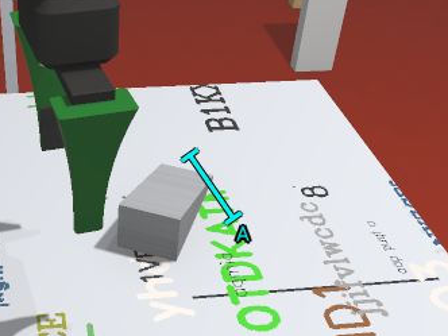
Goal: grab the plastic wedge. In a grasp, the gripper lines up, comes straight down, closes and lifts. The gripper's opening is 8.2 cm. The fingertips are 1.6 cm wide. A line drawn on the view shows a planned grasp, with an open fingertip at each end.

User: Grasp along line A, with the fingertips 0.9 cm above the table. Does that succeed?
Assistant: No.
